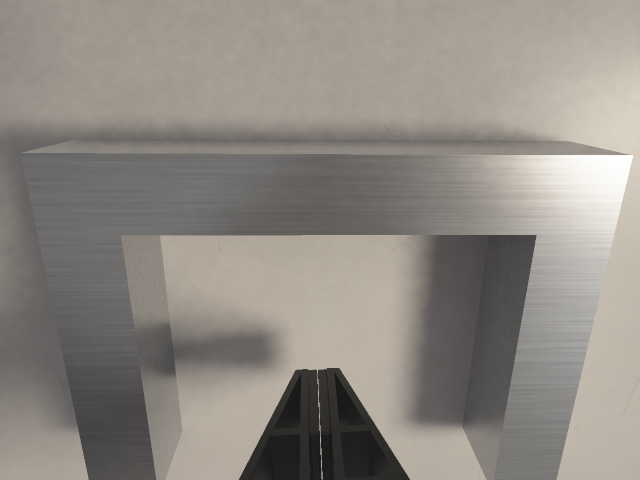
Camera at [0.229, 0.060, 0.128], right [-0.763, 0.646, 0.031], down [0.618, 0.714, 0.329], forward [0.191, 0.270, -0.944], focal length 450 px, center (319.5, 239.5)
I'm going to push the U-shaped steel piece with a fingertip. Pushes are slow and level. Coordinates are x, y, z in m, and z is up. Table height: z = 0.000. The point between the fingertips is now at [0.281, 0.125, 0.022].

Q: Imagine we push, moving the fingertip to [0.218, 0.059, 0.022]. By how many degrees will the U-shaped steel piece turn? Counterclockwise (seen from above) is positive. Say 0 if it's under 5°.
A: 0

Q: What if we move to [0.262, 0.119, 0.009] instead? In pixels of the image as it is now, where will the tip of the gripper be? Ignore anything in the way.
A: [351, 319]
